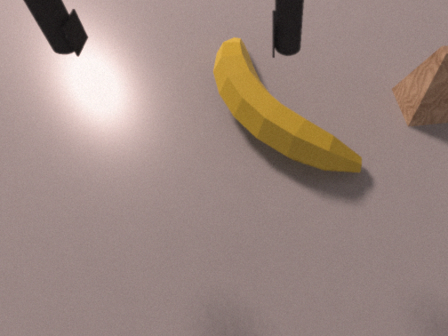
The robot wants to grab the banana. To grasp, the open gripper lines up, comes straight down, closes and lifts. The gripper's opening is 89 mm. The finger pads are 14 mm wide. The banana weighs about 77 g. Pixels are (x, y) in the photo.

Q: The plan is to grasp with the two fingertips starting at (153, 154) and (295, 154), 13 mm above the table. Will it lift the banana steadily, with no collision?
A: No.
